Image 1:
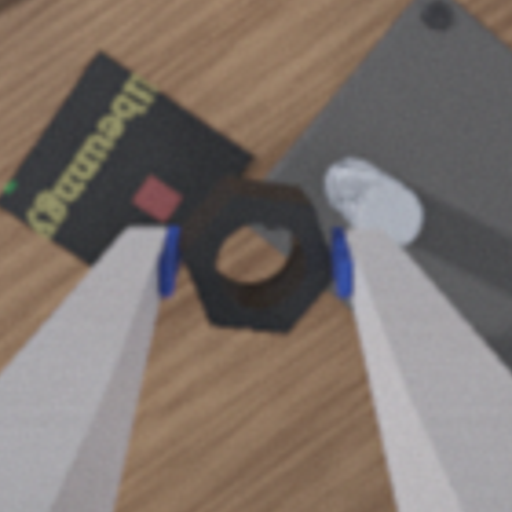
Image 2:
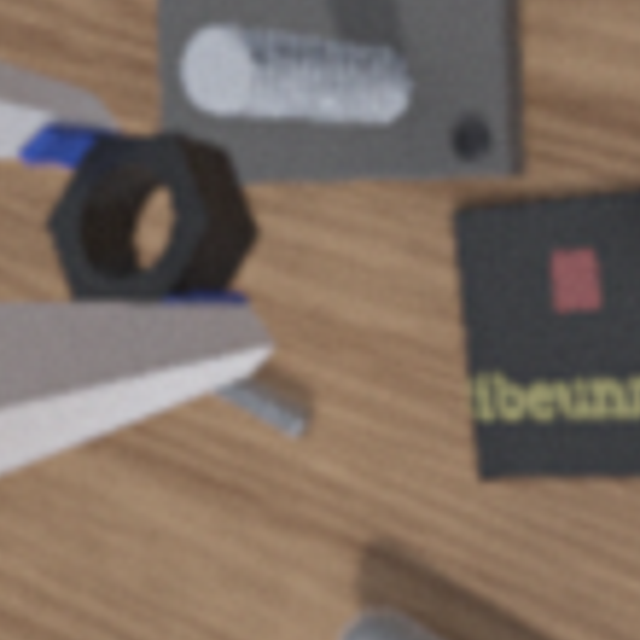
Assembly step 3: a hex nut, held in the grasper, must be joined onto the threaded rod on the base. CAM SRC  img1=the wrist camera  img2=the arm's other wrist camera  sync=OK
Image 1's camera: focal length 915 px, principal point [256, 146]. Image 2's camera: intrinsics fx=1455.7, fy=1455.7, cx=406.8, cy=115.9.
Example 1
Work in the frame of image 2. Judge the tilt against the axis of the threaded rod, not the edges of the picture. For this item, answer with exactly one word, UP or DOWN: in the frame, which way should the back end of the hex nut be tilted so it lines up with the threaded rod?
DOWN
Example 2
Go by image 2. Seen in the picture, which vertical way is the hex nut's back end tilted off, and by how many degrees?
Up, 9°
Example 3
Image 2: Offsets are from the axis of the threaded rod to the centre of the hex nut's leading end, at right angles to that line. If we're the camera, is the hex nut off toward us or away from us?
toward us
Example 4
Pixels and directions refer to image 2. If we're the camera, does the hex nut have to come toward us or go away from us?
away from us
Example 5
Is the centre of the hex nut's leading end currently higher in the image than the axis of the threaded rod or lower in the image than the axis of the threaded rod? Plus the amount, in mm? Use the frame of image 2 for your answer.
20.4 mm lower
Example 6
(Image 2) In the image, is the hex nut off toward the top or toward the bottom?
Bottom
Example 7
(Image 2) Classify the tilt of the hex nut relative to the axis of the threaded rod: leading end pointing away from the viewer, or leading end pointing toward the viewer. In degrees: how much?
2 degrees away
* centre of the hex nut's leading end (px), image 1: [250, 242]
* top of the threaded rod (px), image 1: [390, 217]
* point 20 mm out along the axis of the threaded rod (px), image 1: [417, 239]
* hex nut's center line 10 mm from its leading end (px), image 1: [261, 266]
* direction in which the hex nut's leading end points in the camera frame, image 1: [-0.16, -0.23, 0.96]
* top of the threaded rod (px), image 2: [214, 68]
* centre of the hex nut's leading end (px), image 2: [181, 233]
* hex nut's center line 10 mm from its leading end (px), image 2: [124, 222]
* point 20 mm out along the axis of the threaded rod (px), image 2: [113, 58]
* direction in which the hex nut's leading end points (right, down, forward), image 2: [0.47, 0.19, 0.86]
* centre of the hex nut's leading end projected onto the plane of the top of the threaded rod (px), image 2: [316, 226]
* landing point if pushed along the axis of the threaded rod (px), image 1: [241, 211]
